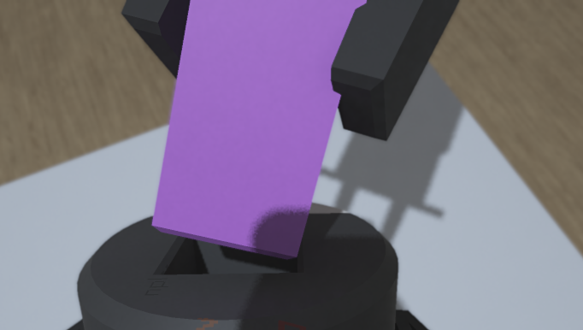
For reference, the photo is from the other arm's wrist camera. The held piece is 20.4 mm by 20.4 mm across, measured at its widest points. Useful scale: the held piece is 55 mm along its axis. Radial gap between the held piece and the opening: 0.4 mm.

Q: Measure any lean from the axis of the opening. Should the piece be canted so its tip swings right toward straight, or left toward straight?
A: Right
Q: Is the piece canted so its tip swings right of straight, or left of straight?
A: Left
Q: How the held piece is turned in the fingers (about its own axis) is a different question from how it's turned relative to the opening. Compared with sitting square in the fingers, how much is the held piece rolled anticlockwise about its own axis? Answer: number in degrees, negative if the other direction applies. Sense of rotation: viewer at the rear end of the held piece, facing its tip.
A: 24
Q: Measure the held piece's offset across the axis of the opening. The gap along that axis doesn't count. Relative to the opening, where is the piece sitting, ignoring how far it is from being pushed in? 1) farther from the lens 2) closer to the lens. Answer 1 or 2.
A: 2
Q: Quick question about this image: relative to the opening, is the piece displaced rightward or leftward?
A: It's displaced leftward.
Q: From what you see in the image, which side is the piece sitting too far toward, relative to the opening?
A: The left
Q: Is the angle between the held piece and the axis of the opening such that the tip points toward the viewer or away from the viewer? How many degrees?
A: 0 degrees
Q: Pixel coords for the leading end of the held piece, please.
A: (232, 225)
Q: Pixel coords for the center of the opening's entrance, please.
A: (237, 243)
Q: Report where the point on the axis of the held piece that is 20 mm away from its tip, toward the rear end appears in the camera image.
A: (259, 102)
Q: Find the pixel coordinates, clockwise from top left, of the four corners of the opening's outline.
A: (191, 222), (296, 221), (297, 269), (160, 271)
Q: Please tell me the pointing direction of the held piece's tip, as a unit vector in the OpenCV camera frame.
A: [-0.25, 0.93, 0.26]
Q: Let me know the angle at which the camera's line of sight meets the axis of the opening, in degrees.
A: 67
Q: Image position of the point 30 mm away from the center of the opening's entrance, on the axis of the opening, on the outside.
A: (226, 66)
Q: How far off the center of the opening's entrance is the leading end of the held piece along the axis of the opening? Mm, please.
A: 5.6 mm
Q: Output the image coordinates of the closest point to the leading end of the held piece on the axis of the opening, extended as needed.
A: (235, 213)
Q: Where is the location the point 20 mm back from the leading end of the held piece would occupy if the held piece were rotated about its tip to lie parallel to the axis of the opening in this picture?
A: (223, 98)
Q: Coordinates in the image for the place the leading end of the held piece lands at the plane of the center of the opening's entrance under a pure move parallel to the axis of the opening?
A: (234, 256)
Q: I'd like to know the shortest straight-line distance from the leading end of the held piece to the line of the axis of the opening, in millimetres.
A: 5.5
